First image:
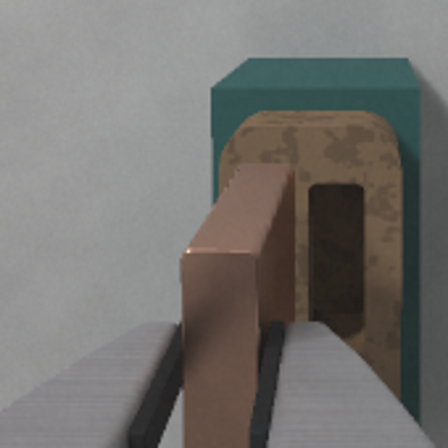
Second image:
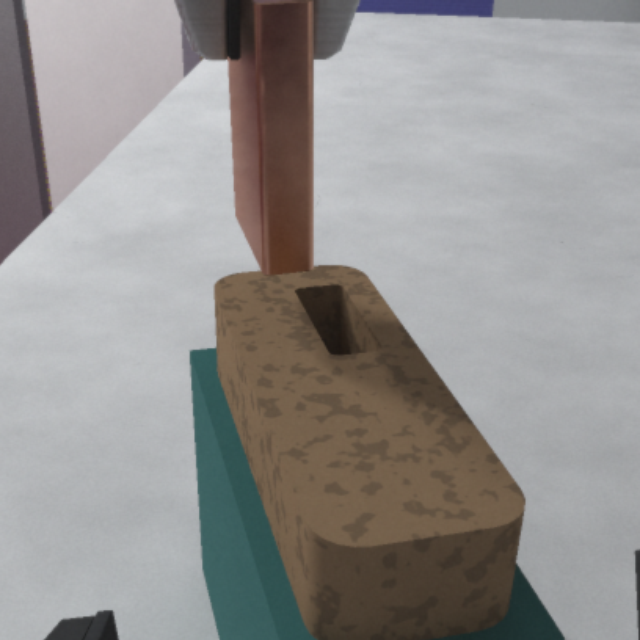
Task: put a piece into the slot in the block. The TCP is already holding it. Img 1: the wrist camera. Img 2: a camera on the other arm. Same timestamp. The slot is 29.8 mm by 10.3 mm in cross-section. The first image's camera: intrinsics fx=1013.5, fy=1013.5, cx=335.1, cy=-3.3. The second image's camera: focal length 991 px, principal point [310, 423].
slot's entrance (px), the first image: [336, 265]
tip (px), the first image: [266, 248]
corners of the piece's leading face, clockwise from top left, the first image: [237, 162], [294, 163], [295, 334], [239, 333]
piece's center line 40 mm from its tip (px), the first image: [227, 348]
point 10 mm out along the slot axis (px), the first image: [334, 283]
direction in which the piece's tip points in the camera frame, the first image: [0.06, -0.07, 1.00]
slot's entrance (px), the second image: [336, 317]
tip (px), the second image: [272, 241]
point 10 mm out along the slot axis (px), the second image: [337, 270]
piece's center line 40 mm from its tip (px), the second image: [266, 19]
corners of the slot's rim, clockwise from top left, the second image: [293, 288], [341, 284], [384, 350], [330, 356]
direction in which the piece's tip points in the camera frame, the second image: [0.00, 0.82, 0.57]
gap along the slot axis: 14.1 mm
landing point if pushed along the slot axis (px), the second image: [272, 307]
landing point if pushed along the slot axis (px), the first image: [274, 226]
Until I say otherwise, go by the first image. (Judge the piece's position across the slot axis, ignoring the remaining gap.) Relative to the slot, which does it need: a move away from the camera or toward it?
away
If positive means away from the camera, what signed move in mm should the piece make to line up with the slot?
+4.4 mm
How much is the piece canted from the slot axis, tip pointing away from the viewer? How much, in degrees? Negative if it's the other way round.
-2
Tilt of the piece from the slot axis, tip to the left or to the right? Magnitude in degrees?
right, 1°
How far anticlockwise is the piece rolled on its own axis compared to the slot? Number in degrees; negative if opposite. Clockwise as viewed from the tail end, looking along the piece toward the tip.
0
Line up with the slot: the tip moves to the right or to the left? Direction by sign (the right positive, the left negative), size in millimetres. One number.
+12.4
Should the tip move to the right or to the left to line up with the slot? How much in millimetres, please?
right, 12.4 mm
